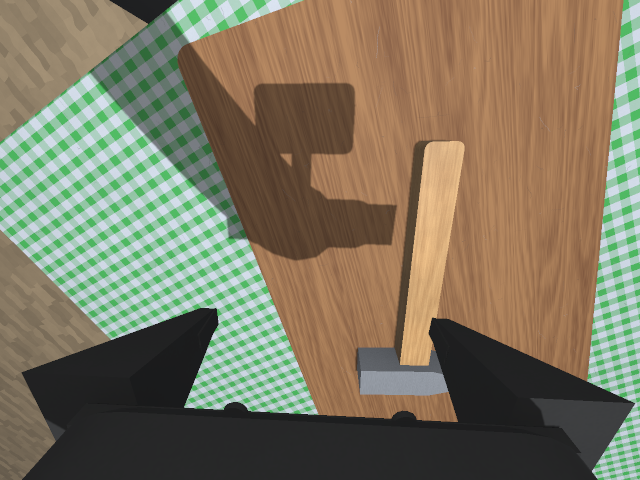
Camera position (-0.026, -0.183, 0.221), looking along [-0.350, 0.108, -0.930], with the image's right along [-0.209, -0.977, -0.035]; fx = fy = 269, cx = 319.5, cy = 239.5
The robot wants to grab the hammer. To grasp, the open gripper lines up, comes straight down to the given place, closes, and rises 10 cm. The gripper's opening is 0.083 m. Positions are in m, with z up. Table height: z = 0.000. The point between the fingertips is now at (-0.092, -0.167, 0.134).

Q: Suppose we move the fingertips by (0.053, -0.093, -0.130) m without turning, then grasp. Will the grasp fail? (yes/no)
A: yes
